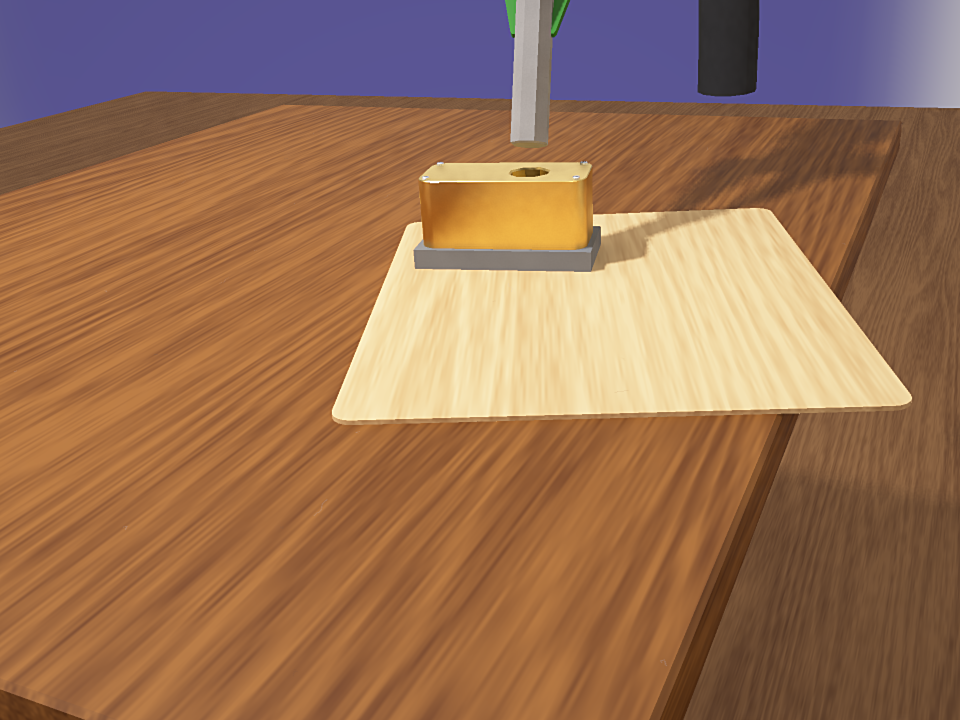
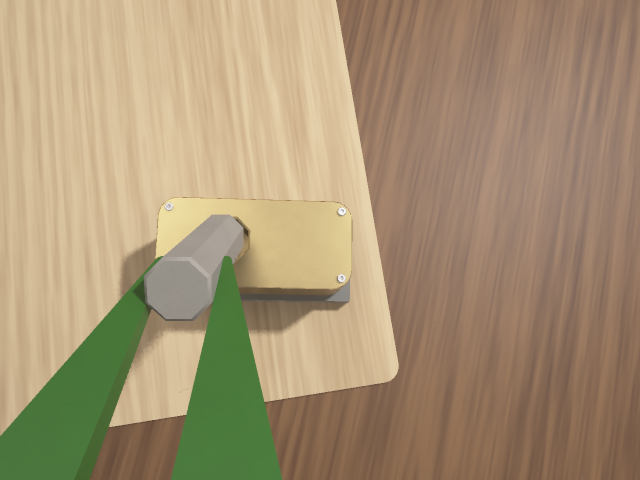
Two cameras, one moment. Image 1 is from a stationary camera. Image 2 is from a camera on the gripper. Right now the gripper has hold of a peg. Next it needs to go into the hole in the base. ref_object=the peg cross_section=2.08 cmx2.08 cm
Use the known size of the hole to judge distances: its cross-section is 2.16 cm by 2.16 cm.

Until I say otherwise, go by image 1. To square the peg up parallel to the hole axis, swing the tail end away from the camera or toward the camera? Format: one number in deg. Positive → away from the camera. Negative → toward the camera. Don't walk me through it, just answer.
-21
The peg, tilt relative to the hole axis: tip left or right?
Left
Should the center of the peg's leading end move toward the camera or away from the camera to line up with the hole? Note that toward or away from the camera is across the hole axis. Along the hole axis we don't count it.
Toward
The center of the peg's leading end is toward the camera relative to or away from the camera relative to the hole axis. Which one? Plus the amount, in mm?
Away, 1 mm
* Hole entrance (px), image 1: (529, 172)
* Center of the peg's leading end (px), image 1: (529, 145)
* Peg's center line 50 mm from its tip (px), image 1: (532, 57)
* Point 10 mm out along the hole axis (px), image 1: (528, 155)
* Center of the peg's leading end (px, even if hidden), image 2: (221, 235)
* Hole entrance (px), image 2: (226, 239)
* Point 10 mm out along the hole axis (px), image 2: (224, 235)
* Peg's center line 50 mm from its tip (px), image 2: (202, 260)
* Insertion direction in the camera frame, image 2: [-0.05, 0.18, 0.98]
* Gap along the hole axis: 15 mm
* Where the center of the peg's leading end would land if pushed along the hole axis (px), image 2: (225, 241)
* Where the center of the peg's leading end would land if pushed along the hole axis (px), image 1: (530, 171)
